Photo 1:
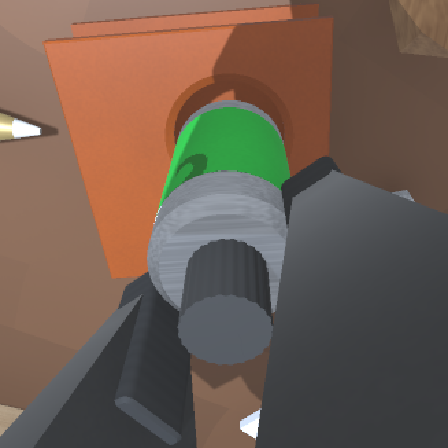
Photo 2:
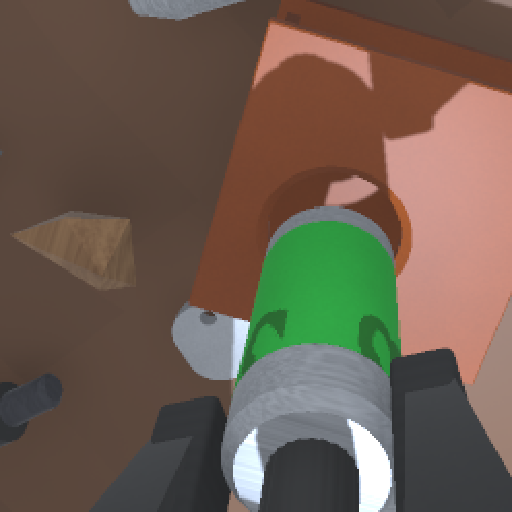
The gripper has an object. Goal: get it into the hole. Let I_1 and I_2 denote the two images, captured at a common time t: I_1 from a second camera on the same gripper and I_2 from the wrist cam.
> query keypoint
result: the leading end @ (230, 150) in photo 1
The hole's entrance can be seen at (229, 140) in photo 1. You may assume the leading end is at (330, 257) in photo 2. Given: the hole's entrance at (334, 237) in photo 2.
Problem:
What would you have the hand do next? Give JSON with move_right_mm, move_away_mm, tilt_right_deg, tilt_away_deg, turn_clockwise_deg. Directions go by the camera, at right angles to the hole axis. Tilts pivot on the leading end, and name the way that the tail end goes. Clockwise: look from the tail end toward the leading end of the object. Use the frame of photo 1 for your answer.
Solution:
{"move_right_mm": -0.2, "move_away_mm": 0.2, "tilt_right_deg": 0, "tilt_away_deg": 0, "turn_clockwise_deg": 0}
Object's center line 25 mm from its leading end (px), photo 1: (228, 204)
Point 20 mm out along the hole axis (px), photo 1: (228, 177)
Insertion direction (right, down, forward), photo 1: [-0.02, -0.57, 0.82]
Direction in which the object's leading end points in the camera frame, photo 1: [-0.01, -0.57, 0.82]
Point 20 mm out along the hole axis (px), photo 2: (328, 304)
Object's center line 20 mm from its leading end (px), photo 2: (324, 332)
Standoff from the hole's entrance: 6.6 mm
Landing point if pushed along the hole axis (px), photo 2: (332, 237)
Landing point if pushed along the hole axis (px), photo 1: (230, 139)
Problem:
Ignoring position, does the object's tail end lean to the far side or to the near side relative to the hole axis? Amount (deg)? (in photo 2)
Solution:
0°
